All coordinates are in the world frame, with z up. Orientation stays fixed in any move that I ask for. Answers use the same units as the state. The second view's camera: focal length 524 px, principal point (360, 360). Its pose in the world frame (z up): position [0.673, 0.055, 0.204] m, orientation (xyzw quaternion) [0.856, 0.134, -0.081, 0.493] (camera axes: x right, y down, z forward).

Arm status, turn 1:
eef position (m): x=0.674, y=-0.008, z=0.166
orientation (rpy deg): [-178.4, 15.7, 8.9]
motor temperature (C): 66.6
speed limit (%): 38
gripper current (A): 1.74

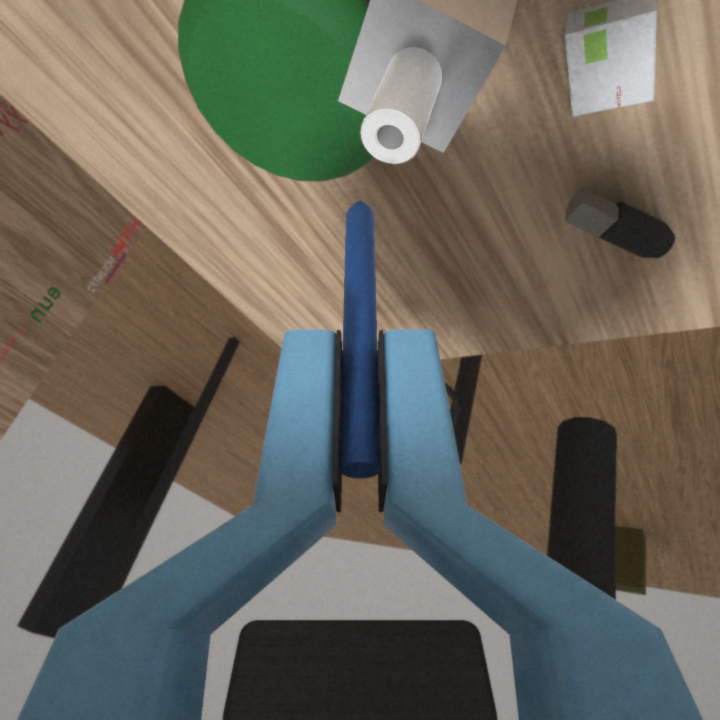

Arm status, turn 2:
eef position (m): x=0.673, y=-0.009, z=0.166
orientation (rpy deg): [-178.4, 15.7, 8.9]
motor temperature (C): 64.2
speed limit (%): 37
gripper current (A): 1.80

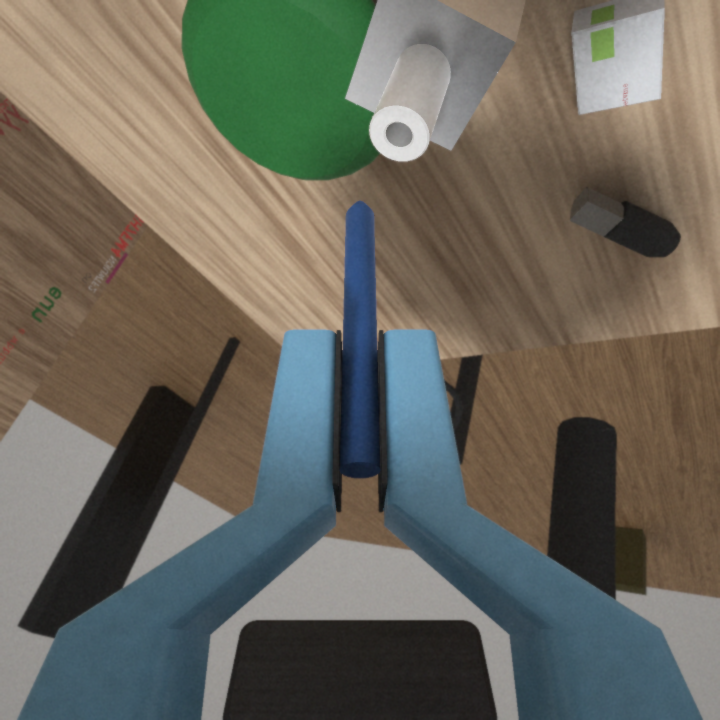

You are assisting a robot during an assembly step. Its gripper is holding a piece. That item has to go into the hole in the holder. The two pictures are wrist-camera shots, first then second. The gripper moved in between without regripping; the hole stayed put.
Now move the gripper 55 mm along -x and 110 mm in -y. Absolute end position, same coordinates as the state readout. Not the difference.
x=0.618, y=-0.119, z=0.166

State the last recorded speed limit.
37%

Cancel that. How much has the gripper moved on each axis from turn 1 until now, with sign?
x=-0.001, y=-0.001, z=0.000
